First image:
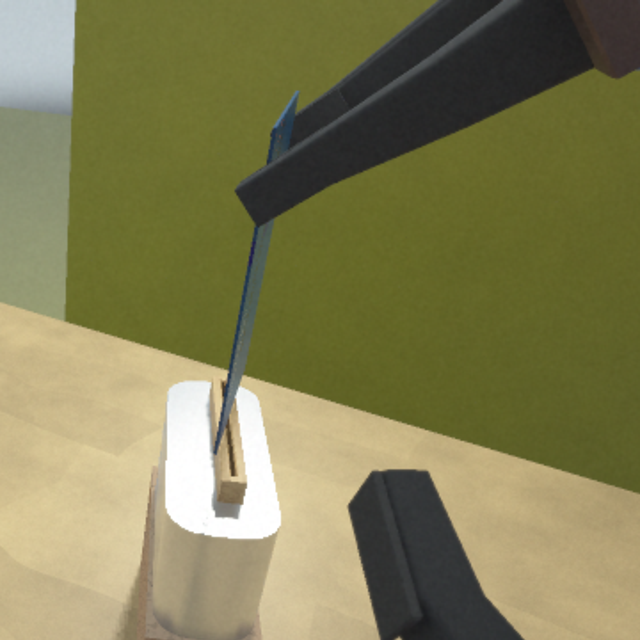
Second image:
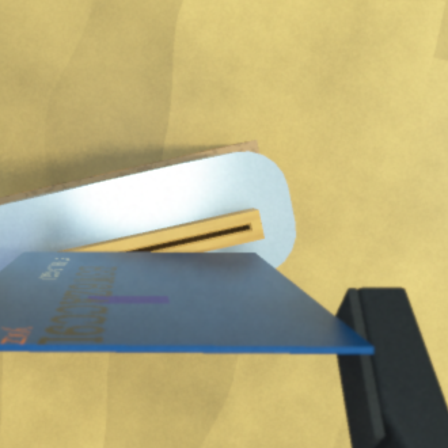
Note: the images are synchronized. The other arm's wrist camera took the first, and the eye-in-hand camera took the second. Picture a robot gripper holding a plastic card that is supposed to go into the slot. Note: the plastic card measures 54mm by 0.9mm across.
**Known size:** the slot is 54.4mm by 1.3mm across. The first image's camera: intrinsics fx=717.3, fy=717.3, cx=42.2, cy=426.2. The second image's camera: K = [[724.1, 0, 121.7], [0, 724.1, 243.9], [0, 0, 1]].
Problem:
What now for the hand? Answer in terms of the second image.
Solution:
Twist the plastic card 13° counterclockwise, as seen from its rear end. Then guide it straight in.
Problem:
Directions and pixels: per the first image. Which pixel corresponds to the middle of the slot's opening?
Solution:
(228,423)
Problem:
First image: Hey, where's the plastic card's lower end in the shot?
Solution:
(230,407)
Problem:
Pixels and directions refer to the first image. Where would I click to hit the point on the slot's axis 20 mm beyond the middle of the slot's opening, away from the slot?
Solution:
(238,367)
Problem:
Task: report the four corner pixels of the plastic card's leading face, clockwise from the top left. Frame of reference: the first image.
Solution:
(241,370), (244,370), (217,452), (213,451)
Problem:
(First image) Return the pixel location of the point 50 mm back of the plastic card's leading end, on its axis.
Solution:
(260,250)
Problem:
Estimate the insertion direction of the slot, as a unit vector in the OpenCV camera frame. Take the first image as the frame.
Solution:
[-0.01, 0.83, 0.55]
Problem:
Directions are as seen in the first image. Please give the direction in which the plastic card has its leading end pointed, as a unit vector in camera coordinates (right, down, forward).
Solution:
[-0.02, 0.83, 0.55]
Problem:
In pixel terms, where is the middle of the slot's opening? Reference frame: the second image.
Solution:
(139,251)
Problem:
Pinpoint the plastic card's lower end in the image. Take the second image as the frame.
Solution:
(139,253)
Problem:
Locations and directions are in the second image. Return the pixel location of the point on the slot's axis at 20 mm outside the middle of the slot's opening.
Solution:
(139,262)
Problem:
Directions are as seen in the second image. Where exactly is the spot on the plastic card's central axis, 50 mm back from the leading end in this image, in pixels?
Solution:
(139,292)
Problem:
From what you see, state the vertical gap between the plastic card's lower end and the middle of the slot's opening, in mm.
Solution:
5.8 mm
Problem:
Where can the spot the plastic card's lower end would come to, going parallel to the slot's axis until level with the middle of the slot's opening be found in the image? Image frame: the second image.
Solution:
(139,250)
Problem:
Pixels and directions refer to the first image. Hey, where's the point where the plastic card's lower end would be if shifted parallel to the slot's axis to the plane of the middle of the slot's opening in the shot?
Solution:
(227,423)
